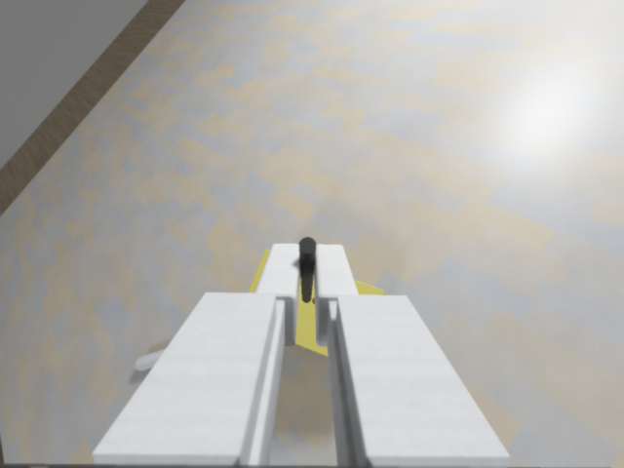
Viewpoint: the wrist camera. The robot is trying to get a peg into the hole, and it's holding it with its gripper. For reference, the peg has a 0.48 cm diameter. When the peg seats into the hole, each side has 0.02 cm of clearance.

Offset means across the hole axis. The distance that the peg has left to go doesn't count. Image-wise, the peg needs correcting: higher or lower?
Higher

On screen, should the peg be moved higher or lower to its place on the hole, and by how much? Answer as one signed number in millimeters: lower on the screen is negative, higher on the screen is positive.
+1 mm

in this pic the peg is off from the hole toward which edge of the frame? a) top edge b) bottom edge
b

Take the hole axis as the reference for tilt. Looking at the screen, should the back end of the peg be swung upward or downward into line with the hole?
downward

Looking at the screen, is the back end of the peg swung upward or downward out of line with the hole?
upward

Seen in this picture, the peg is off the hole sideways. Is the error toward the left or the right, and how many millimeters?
Toward the left, 3 mm

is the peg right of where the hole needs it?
no

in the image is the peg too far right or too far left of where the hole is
too far left

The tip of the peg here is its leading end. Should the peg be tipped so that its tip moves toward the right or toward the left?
Its tip should move toward the right.

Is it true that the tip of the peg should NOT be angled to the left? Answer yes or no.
yes

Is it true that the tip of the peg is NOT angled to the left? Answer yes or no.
no
